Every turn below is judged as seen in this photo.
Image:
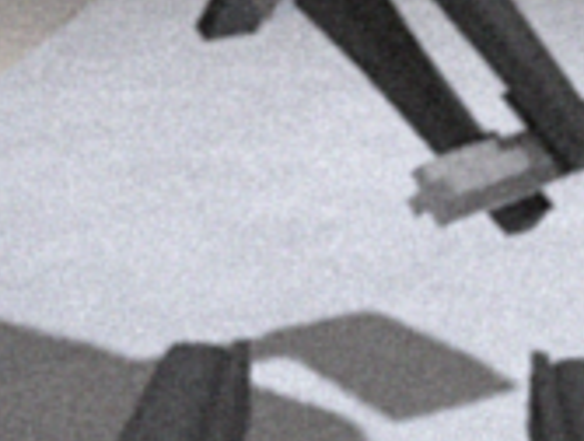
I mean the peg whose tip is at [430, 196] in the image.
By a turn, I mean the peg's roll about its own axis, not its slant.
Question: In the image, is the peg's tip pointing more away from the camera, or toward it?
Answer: toward
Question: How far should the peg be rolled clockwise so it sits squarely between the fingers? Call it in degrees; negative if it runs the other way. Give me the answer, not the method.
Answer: -15
